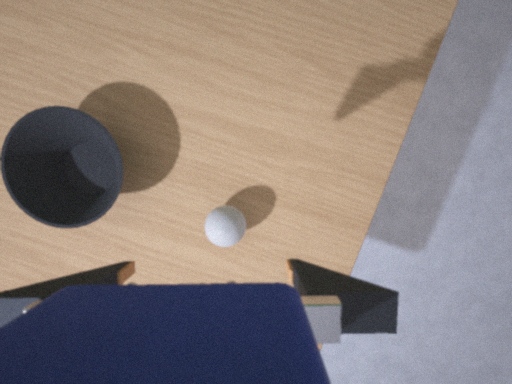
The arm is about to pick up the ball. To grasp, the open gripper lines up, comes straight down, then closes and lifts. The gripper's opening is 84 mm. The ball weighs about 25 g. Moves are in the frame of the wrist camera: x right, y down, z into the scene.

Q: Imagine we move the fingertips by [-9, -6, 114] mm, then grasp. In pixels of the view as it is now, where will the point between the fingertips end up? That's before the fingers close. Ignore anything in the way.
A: [222, 225]

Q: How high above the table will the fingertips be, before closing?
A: 26 mm

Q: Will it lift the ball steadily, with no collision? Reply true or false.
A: true

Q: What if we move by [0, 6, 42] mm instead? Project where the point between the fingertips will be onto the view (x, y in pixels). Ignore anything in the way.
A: [222, 256]

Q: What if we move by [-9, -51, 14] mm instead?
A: [200, 176]

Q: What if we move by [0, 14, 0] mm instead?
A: [210, 290]

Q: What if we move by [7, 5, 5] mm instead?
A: [224, 270]
